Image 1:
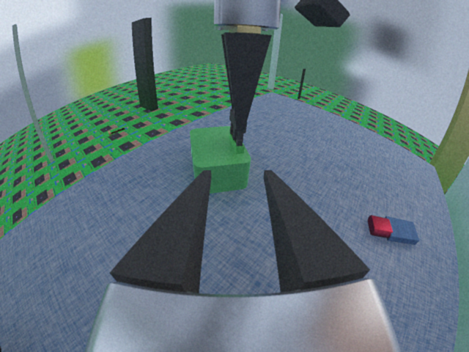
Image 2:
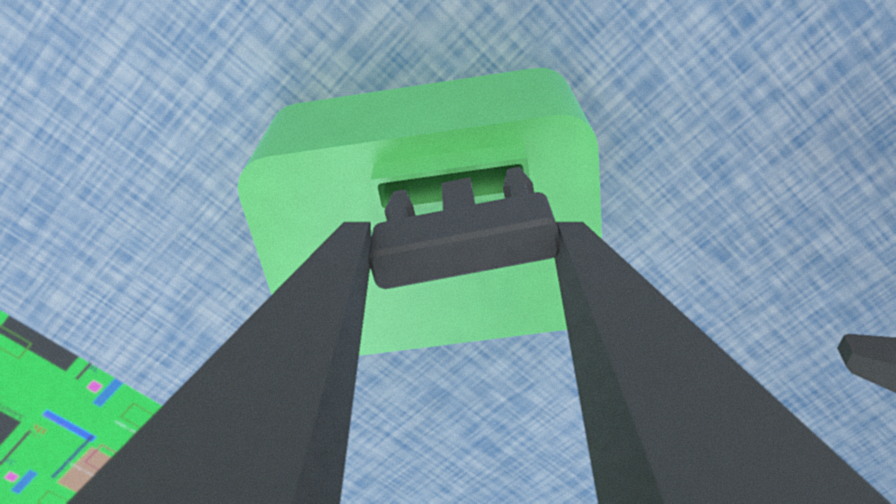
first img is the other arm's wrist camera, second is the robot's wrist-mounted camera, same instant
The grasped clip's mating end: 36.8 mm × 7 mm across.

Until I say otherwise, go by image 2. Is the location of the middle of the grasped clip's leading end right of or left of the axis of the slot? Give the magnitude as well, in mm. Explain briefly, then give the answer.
Leading end at [458, 191], slot at [451, 186]
Gap along the axis ≈ 0.5 mm
Pushed straight in, it lands at [458, 190]
Its miss has a component of 6.8 px right
Scale that way ≈ 3.93 px/mm
Offset = 6.8 / 3.93 = 1.7 mm
Final answer: Right, 1.7 mm

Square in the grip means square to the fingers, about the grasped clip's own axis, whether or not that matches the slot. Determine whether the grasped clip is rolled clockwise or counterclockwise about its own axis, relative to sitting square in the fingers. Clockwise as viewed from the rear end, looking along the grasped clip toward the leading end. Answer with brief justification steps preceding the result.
Across its leading end, its midline runs from [395, 204] to [522, 179]
Square in the fingers, that would run from [393, 192] to [523, 191]
So it's rolled about 11° counterclockwise
Final answer: Counterclockwise

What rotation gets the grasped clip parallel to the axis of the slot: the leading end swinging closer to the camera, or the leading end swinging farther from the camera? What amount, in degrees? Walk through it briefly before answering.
If it were straight, the grasped clip would be seen about 26° from end-on
It's seen about 24° from end-on
Its rear end leans 26 - 24 = 2° closer to the camera, so its leading end points farther from the camera
Final answer: Closer, 2°

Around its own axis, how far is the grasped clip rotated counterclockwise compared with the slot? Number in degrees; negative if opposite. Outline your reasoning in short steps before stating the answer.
Across its leading end, its midline runs from [395, 204] to [522, 179]
Matched to the slot, that would run from [394, 201] to [523, 182]
So it's rolled about 3° counterclockwise
Final answer: 3

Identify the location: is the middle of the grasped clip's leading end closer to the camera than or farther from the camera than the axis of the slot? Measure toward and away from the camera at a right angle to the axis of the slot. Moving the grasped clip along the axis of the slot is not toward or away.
Farther

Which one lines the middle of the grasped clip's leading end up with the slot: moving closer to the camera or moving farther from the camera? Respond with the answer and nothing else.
Closer
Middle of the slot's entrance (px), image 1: [236, 138]
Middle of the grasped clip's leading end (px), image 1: [235, 139]
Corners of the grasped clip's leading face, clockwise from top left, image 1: [229, 133], [234, 132], [242, 145], [237, 146]
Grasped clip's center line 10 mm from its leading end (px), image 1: [236, 132]
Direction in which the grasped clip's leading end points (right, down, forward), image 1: [-0.08, 0.74, 0.66]
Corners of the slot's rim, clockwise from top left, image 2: [376, 183], [523, 163], [525, 189], [382, 209]
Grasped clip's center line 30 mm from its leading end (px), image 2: [463, 248]
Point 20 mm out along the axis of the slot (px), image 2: [452, 224]
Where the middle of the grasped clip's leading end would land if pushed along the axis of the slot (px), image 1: [235, 139]

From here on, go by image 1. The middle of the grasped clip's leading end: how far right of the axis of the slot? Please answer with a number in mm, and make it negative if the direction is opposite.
-0.9

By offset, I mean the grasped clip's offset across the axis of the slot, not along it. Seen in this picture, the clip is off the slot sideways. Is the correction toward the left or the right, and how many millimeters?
Toward the right, 0.9 mm

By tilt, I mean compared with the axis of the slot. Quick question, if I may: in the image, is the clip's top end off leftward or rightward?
It is off 2° rightward.
